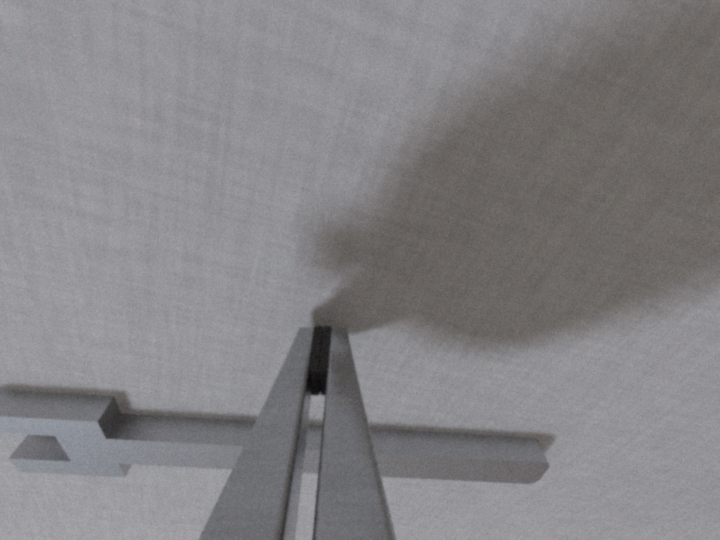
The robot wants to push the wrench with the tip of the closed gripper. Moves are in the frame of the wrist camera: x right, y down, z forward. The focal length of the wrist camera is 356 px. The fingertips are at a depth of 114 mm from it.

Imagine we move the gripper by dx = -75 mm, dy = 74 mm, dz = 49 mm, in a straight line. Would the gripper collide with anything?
Yes

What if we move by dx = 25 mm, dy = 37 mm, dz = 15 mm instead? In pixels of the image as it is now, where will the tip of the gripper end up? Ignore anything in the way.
[398, 430]
